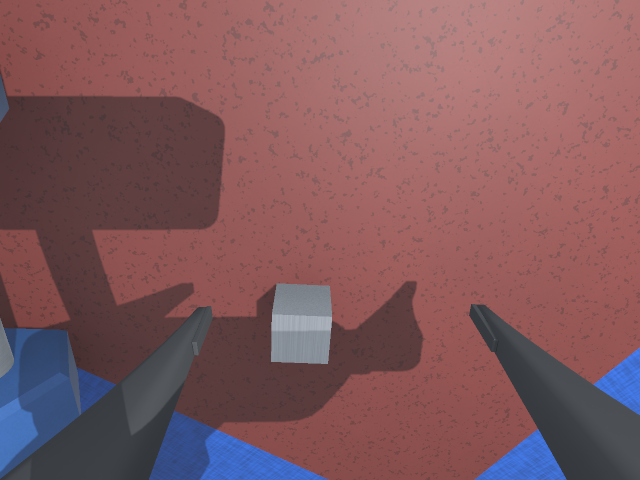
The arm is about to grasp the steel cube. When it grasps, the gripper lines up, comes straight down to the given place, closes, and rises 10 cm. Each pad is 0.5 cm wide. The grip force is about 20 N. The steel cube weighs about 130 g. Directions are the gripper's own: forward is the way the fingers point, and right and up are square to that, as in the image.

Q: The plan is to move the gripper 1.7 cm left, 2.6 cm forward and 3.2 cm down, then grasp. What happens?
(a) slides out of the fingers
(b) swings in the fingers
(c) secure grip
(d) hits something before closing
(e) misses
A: c
